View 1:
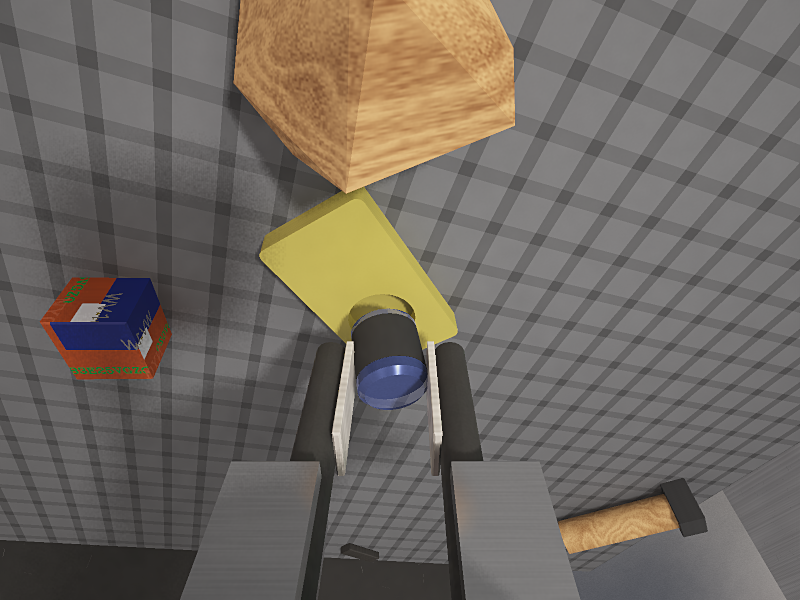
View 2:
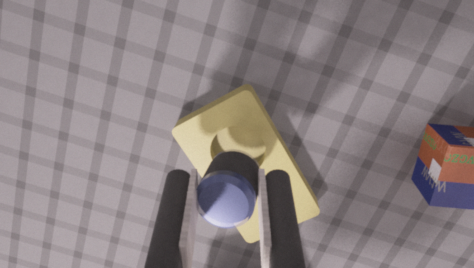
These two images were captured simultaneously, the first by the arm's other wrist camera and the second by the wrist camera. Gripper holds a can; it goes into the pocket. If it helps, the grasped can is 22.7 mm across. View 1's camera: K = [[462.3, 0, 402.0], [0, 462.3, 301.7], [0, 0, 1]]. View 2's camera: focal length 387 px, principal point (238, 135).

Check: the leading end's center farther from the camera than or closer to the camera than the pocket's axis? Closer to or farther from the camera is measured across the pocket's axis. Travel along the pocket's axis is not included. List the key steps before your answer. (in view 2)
View 2: leading end at (235, 171), pocket at (237, 151)
View 1: leading end at (383, 327), pocket at (381, 319)
Let g be the gap along the axis, d the offset away from view 2's camera, and s the offset to the right in view 2
s ≈ 0.3 mm
In view 2 it looks 8.7 mm out along the axis: 0.45 g + 0.89 d = 8.7
In view 1 it looks 2.9 mm out along the axis: 0.7 g - 0.71 d - 0.08 s = 2.9
Solving: g = 9.3 mm, d = 5.1 mm
Answer: farther

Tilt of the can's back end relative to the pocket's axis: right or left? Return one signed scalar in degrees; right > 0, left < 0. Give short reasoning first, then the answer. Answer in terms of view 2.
Leading end at (235, 171)
20 mm back along its center line: (227, 195)
If it were straight, that would be at (232, 197)
The difference has a component of 5.8 px left
At about 2.63 px/mm, that's 5.8 / 2.63 = 2.2 mm
Its back end leans asin(2.2 / 20) = 6° that way, so its leading end points right
Answer: -6
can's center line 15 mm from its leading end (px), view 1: (389, 361)
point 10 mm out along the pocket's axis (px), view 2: (236, 162)
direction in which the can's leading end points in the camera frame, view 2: [0.16, -0.36, 0.92]
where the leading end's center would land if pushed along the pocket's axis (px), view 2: (237, 161)
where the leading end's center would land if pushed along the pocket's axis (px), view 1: (382, 309)

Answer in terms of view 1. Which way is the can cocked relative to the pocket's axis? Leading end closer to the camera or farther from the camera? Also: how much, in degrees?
3° closer

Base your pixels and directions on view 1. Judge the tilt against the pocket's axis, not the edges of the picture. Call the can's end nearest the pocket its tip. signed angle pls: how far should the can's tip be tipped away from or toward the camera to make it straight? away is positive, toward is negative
+3°
